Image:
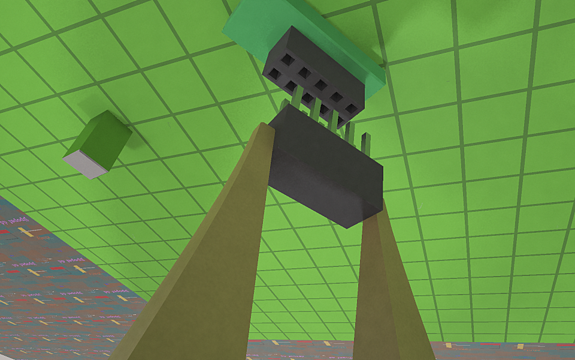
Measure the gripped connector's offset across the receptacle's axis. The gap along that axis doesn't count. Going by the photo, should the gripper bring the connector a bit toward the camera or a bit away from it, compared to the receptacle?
A bit toward the camera, 3 mm.

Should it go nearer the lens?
Yes

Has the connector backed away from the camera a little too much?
Yes

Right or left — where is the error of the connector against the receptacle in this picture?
Right

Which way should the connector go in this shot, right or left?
It should go left.

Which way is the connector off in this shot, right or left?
It's off to the right.

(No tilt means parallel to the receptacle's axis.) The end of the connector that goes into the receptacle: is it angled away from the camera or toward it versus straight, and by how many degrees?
Toward the camera, 2°

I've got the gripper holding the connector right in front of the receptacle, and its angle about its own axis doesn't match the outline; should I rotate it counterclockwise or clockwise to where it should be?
Rotate it 2° clockwise.

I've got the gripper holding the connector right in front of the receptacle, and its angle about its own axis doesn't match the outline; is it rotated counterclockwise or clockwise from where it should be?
It's rotated 2° counterclockwise from where it should be.

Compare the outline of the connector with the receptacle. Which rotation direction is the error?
Counterclockwise
